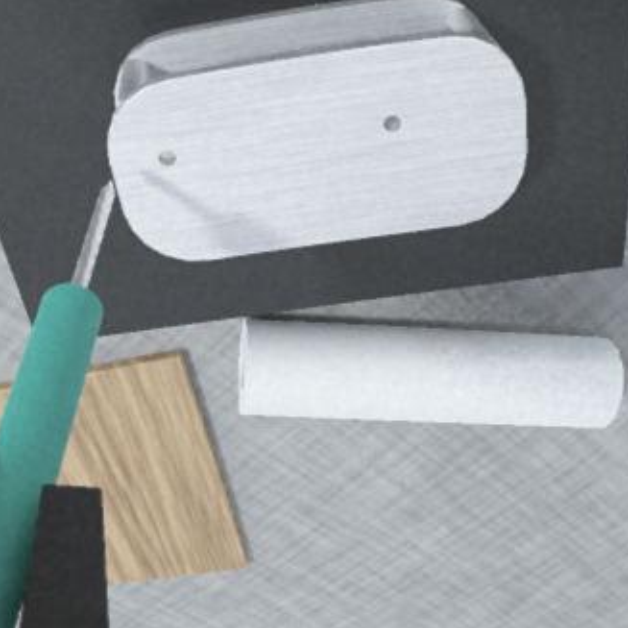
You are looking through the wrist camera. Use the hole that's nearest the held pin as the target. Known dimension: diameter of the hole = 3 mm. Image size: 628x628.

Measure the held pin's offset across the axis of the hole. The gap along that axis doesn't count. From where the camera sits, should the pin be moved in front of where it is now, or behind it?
in front
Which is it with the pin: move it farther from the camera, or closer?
Move it closer to the camera, 1.0 mm.
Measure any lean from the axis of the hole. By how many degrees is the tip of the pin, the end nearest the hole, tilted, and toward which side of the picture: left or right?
5° to the right
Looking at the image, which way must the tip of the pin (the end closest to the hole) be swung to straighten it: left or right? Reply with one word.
left
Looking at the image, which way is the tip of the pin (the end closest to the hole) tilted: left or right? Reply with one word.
right
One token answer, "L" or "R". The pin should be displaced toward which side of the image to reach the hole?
R
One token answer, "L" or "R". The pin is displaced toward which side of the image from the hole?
L
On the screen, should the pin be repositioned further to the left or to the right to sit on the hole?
It should be repositioned further to the right.
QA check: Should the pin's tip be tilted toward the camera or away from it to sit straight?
The tip should be tilted 4° away from the camera.
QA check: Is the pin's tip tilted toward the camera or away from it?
The tip is tilted 4° toward the camera.
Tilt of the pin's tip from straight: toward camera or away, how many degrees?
Toward, 4°
